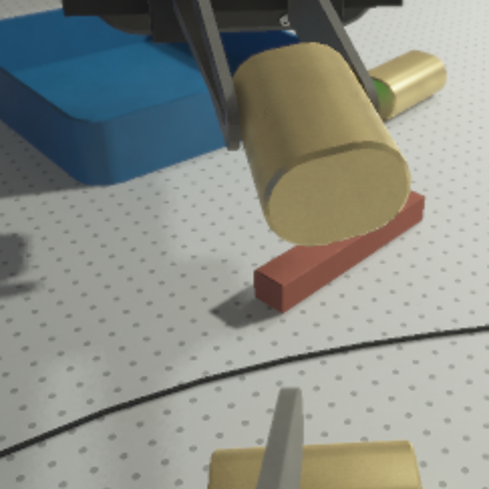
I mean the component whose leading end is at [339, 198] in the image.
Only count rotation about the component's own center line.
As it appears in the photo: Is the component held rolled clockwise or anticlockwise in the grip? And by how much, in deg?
anticlockwise, 10°
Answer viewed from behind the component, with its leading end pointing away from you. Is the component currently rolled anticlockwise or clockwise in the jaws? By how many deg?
clockwise, 10°
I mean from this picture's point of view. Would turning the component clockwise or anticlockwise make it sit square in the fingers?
clockwise
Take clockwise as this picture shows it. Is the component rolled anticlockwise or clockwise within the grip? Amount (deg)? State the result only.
anticlockwise, 10°
